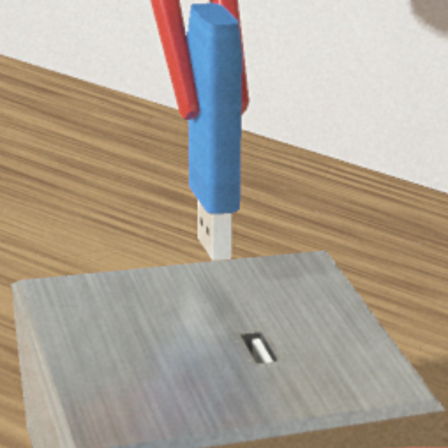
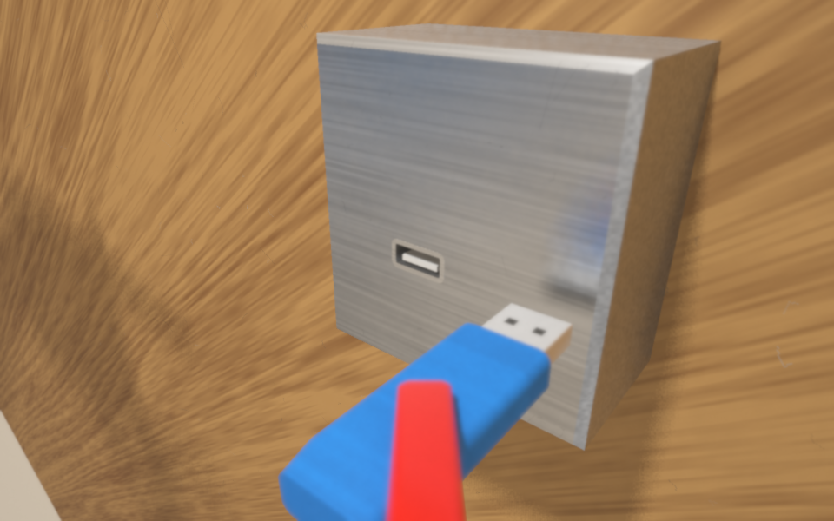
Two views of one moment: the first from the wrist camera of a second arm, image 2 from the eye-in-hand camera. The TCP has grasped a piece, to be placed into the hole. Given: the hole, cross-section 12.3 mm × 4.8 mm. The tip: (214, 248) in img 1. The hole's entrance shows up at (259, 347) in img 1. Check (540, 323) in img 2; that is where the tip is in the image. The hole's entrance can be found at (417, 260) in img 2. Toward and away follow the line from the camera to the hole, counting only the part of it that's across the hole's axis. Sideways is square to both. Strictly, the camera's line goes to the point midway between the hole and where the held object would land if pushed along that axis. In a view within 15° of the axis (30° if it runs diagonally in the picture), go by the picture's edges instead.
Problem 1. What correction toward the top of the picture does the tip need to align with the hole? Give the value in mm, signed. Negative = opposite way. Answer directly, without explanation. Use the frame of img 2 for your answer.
23.5
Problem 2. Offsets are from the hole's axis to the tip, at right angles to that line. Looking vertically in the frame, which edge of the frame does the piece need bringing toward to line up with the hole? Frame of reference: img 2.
The top edge
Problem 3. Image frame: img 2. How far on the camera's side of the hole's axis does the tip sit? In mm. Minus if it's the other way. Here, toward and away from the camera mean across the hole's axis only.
23.5
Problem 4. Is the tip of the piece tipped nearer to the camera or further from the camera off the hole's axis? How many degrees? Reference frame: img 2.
0.0 degrees
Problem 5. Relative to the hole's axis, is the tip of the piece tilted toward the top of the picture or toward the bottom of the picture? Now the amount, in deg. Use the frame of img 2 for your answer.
Up, 0.1 degrees
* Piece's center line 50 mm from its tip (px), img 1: (214, 24)
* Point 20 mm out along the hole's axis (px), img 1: (261, 262)
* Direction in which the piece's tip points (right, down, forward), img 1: [-0.10, 0.80, 0.59]
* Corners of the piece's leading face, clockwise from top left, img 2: (511, 302), (573, 323), (570, 345), (509, 323)
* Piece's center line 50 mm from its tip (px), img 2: (334, 506)
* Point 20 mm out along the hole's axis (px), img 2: (352, 295)
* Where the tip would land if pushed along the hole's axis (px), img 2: (557, 308)
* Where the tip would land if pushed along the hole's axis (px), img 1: (214, 275)
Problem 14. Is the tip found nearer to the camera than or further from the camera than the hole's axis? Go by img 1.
Further
